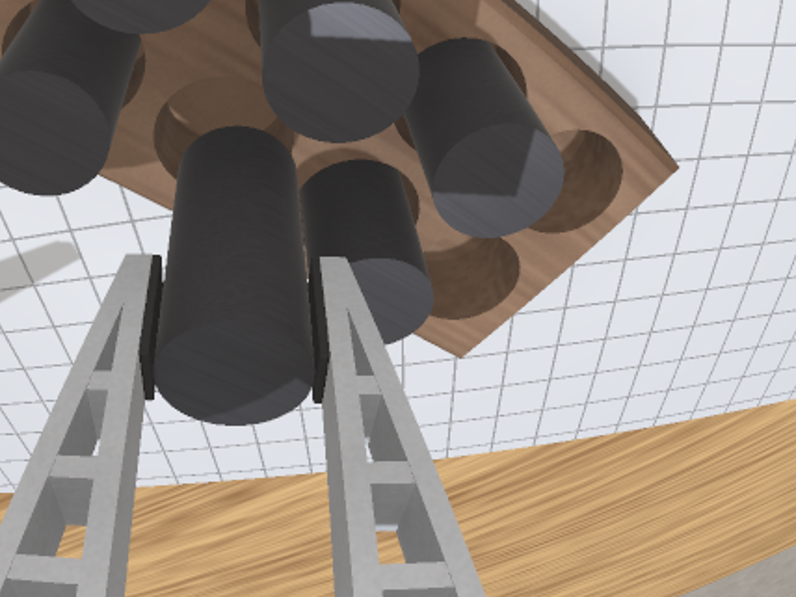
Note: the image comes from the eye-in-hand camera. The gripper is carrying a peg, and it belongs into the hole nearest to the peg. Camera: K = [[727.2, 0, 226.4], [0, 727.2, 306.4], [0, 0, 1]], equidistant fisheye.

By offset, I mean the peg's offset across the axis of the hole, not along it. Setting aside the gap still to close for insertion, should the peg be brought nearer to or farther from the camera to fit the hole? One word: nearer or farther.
nearer
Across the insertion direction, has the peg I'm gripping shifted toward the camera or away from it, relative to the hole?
It has shifted away from the camera.
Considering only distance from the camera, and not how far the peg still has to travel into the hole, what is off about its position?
It is too far from the camera
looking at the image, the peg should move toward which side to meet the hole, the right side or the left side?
the left side
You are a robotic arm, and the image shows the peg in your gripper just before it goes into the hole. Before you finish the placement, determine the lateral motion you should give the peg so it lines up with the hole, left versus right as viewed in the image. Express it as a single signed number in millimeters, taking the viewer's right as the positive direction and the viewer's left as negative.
-2.7 mm
